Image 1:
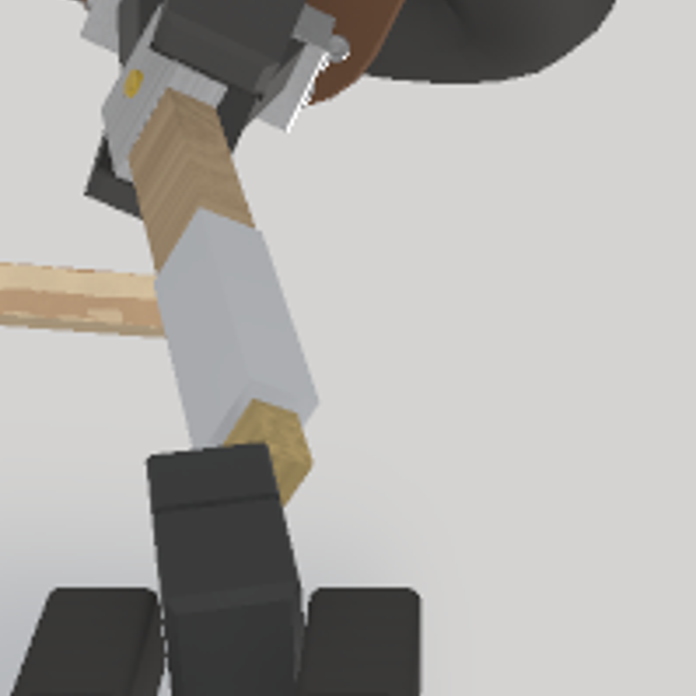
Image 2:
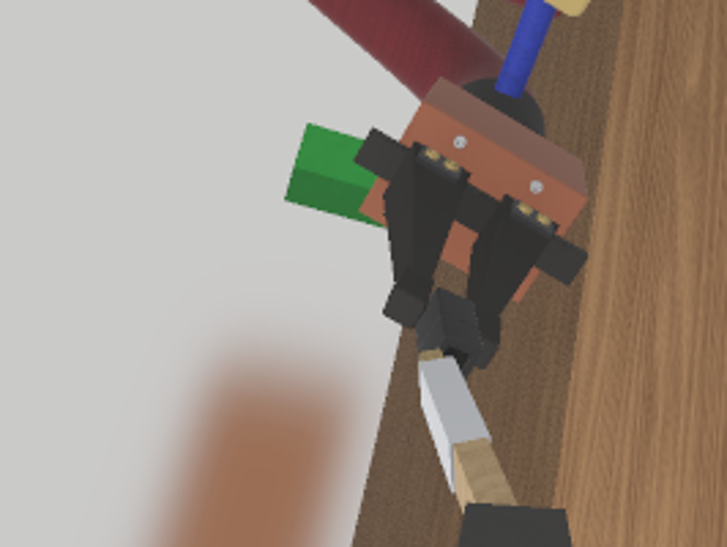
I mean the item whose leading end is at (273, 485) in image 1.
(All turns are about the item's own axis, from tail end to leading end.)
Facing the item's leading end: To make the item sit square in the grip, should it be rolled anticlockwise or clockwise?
Anticlockwise
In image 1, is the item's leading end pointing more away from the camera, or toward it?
Toward
